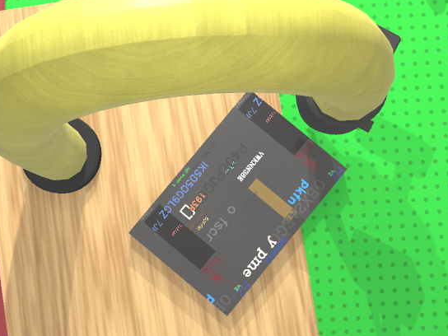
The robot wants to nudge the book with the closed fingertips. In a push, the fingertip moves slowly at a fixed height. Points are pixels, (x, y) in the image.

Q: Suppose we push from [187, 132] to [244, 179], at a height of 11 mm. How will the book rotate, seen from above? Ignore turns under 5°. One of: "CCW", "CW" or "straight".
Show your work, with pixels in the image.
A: In the image, it goes mostly right.
The center of mass is at [237, 201].
The push's line passes above the center of mass.
Pushing right, above the center of mass, turns it clockwise.
Answer: CW
